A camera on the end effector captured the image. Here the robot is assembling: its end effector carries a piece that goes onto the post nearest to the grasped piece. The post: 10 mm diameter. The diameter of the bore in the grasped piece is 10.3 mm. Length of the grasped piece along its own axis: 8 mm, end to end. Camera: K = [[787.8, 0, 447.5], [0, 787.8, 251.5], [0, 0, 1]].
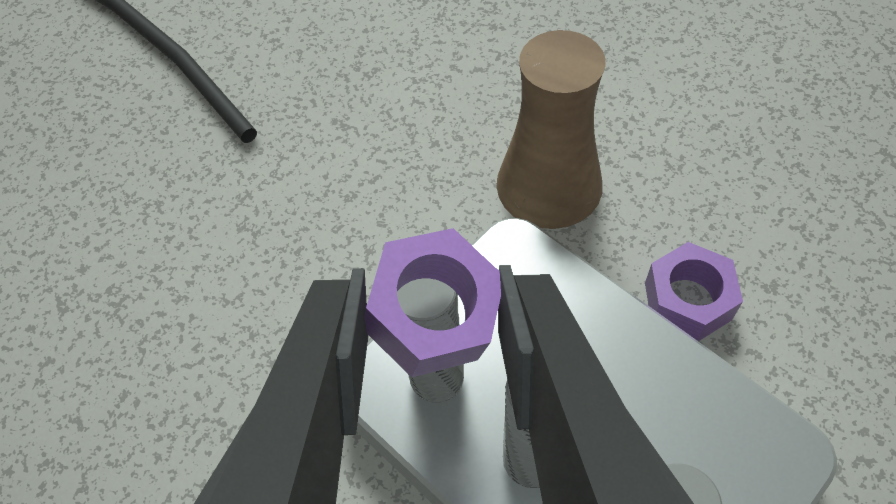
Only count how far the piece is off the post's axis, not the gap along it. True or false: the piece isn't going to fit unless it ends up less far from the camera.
False

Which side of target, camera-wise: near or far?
Near.

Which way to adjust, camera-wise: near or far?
Far.

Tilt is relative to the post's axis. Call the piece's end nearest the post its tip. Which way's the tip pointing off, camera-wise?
Away from the camera.

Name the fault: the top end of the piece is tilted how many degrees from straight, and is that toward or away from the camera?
9 degrees toward the camera

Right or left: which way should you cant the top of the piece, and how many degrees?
Left, 11 degrees

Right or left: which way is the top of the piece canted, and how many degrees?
Right, 11 degrees

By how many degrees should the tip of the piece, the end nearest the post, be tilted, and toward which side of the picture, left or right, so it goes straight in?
11° to the right
